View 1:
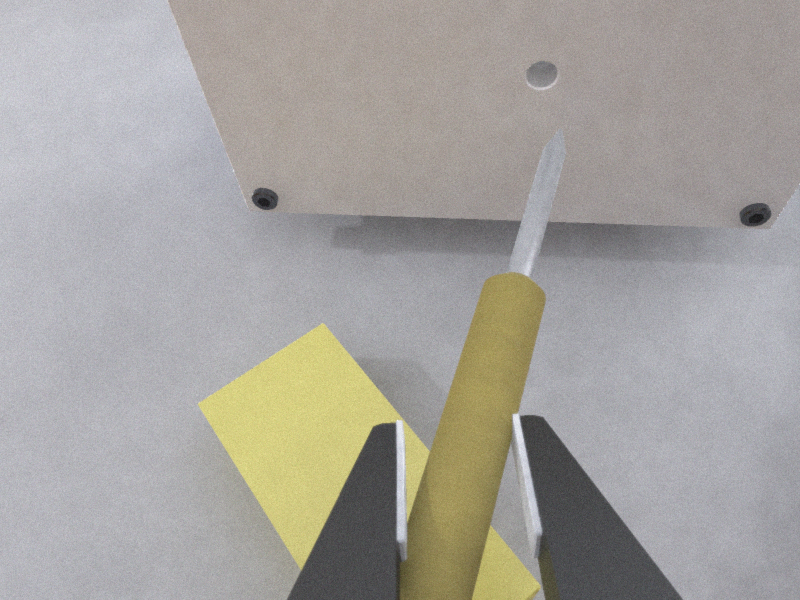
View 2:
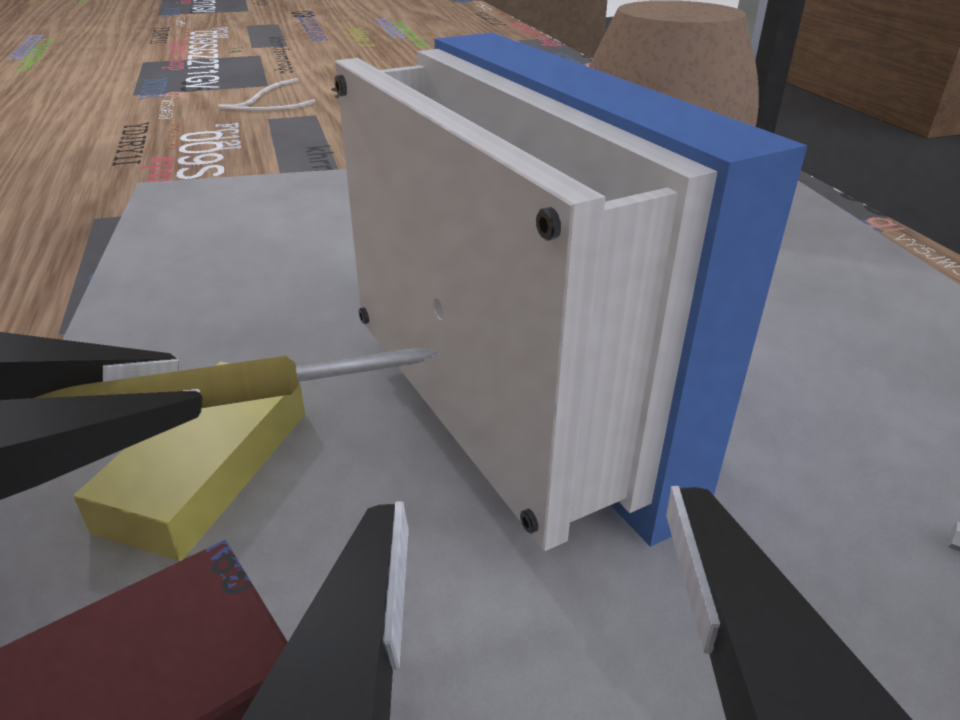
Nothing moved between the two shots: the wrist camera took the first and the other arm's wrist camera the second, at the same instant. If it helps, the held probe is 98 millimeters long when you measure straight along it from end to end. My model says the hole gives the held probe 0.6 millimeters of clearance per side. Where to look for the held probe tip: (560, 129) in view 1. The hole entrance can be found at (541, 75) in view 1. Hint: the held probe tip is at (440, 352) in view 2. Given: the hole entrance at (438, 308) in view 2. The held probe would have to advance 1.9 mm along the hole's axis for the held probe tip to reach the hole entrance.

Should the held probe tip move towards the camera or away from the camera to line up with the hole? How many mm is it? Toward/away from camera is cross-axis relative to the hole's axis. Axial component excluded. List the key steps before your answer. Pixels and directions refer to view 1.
View 1: tip at (560, 129), hole at (541, 75)
View 2: tip at (440, 352), hole at (438, 308)
Let g be the gap along the axis, d the offset away from view 1's camera, and s the offset to the right in view 1
s ≈ 2.7 mm
In view 1 it looks 9.8 mm out along the axis: 0.59 g + 0.8 d - 0.02 s = 9.8
In view 2 it looks 2.4 mm out along the axis: 0.93 g + 0.14 d - 0.34 s = 2.4
Solving: g = 1.9 mm, d = 10.9 mm
So: towards, 10.9 mm

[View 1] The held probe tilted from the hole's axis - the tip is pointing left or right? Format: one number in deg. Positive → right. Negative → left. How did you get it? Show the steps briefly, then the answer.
Tip at (560, 129)
50 mm back along its center line: (495, 359)
If it were straight, that would be at (576, 372)
The difference has a component of 79.6 px left
At about 7.24 px/mm, that's 79.6 / 7.24 = 11.0 mm
Its tail end leans asin(11.0 / 50) = 13° that way, so its tip points right
So: 13
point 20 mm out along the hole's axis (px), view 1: (545, 156)
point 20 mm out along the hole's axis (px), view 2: (364, 328)
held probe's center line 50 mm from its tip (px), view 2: (239, 382)
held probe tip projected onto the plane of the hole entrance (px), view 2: (446, 350)
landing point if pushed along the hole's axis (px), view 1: (560, 122)

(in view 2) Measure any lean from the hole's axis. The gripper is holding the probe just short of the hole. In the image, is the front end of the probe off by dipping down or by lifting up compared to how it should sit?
down

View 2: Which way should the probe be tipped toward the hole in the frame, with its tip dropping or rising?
rising
